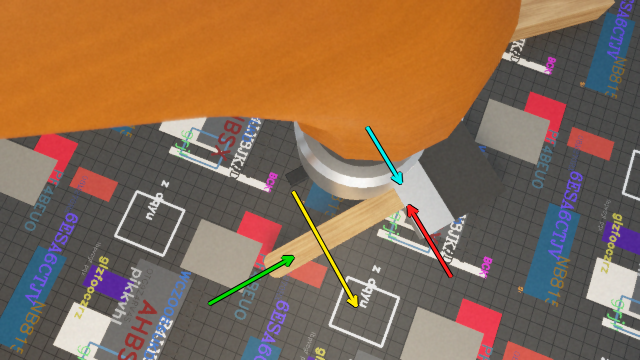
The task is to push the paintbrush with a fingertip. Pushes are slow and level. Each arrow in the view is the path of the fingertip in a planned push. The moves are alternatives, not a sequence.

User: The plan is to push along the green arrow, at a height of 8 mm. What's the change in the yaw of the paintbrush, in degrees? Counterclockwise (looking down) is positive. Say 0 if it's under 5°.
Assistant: 0

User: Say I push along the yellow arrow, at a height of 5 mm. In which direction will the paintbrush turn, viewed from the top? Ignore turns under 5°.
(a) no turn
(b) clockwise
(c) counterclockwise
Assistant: c
